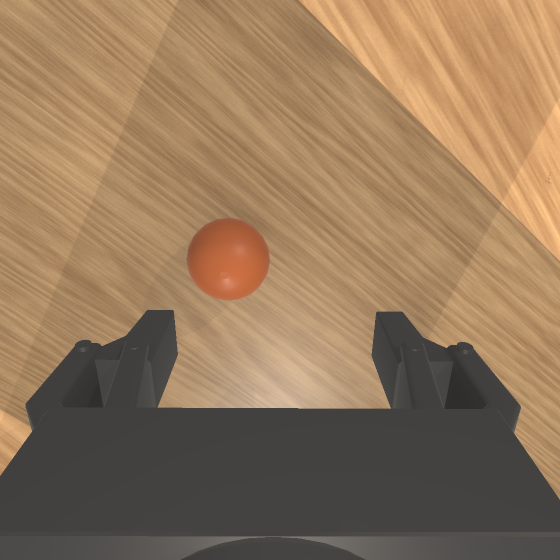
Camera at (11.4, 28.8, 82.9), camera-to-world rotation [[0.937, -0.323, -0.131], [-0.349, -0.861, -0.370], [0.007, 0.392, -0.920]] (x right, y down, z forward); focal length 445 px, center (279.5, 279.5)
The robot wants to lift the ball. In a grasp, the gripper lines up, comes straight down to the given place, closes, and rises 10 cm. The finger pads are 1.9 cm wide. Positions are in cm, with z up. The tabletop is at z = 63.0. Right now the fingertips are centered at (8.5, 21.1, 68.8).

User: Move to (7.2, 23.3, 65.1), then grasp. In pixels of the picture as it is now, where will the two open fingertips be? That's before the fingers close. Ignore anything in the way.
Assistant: (144, 257) and (314, 258)

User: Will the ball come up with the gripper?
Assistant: Yes.

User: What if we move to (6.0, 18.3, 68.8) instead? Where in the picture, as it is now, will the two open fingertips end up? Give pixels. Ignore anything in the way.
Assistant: (149, 411) and (331, 411)

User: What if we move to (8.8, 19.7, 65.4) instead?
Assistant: (212, 318) and (373, 319)
